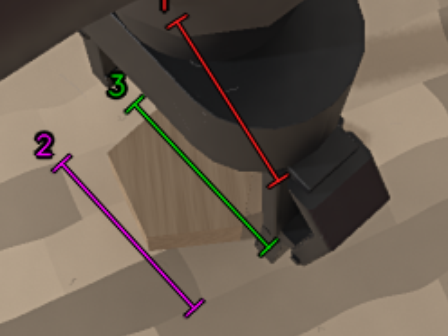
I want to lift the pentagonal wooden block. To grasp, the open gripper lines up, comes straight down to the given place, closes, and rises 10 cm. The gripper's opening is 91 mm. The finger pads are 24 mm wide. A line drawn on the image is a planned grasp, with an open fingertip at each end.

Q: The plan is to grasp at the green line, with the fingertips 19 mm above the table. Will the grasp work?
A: Yes.
